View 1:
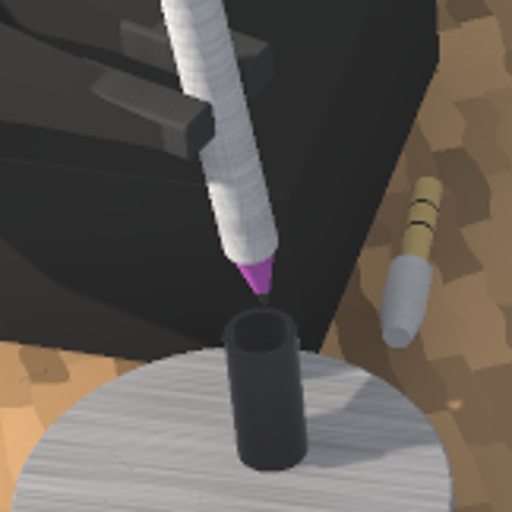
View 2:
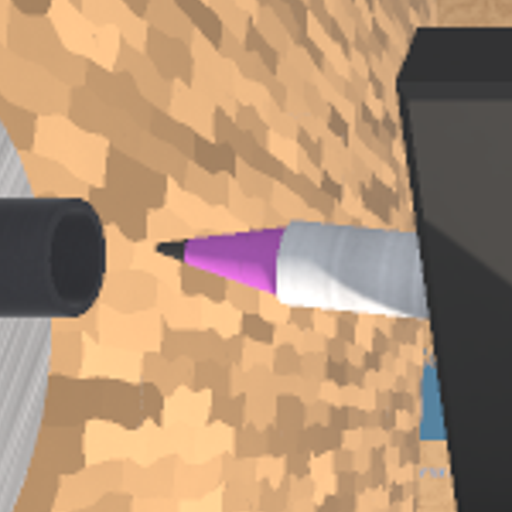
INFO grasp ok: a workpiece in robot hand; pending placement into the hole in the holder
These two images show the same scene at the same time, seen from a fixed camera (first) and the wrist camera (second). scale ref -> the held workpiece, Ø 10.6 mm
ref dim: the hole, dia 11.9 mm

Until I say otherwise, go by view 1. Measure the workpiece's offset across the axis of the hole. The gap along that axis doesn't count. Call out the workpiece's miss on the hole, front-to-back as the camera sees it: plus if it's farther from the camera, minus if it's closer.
-1.4 mm

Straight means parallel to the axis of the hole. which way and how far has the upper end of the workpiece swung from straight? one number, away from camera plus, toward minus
-4°

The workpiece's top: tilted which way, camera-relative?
Toward the camera.

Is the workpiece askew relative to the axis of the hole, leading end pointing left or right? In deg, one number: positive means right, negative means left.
5

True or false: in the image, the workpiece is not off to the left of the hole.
True

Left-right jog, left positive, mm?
1.7 mm
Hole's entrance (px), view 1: x=260, y=332
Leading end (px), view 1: x=265, y=303
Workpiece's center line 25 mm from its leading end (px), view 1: x=243, y=214
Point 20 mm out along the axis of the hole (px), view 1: x=251, y=257
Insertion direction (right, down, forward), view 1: [0.03, 0.72, 0.70]
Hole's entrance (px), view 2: x=76, y=257
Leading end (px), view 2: x=156, y=247
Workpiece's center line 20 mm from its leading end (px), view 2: x=316, y=264
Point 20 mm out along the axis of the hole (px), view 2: x=239, y=257
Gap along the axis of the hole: 8.9 mm
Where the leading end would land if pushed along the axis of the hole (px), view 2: x=84, y=247
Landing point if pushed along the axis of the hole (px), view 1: x=269, y=336

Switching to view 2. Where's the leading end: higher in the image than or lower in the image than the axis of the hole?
Higher
